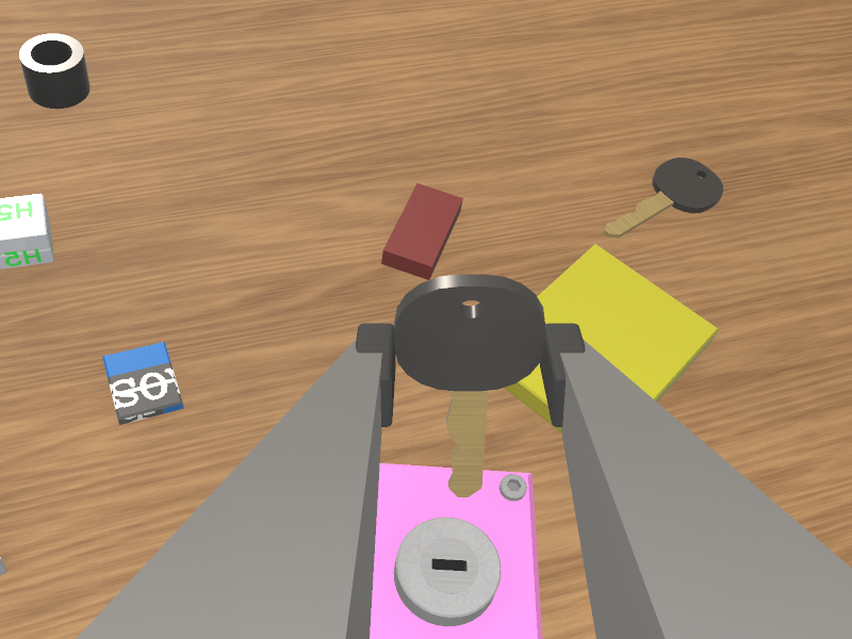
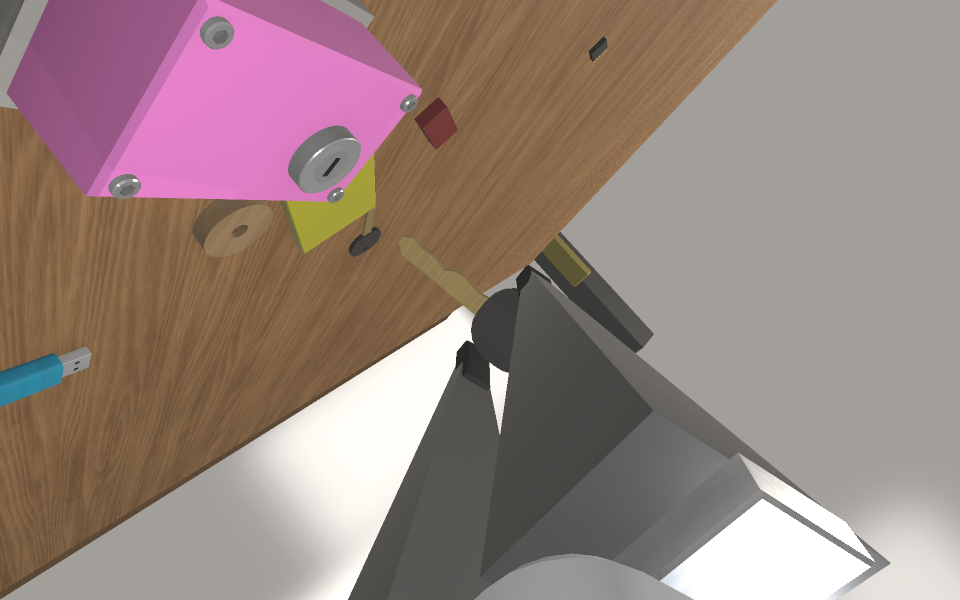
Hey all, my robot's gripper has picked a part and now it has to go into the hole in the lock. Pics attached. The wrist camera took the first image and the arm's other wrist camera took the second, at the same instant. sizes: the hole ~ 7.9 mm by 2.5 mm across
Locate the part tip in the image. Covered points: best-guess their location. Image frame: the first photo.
[462, 493]

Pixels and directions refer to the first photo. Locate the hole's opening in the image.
[449, 565]

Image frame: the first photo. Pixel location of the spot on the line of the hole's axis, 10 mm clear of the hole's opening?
[455, 546]

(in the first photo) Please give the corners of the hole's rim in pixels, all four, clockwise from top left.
[431, 558], [466, 560], [466, 571], [431, 569]

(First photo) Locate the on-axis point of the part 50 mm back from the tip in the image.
[470, 312]

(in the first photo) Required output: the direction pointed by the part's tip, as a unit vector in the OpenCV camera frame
[0.00, 0.71, 0.70]

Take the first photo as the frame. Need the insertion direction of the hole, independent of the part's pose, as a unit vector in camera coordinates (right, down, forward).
[-0.12, 0.60, 0.79]

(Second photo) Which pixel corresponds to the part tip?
[401, 238]

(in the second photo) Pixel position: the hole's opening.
[331, 167]

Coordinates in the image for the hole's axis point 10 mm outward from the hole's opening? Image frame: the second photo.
[351, 190]

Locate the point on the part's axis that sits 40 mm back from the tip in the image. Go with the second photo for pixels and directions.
[502, 321]

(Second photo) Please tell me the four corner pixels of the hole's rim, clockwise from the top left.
[336, 157], [341, 158], [326, 176], [321, 176]

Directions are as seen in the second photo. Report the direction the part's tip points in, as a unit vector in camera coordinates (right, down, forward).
[-0.77, -0.63, 0.05]

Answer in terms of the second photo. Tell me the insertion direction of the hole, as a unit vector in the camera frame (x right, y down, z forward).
[-0.65, -0.75, 0.14]

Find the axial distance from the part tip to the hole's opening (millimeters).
33 mm

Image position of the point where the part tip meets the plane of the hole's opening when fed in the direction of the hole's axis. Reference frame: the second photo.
[336, 163]

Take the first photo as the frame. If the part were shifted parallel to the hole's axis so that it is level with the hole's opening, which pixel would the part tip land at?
[441, 561]

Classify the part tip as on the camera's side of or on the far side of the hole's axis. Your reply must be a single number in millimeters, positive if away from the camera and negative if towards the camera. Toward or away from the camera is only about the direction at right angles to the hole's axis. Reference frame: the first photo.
0

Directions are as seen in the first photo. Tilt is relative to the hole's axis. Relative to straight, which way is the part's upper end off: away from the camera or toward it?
Its upper end is off away from the camera.

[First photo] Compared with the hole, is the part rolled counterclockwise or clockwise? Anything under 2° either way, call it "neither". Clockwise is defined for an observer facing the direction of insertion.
neither

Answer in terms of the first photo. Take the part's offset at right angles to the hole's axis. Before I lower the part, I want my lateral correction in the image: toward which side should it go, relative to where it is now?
The right.

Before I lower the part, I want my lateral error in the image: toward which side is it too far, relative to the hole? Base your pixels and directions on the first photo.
The left.

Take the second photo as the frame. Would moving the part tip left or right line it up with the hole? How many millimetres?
left, 2 mm
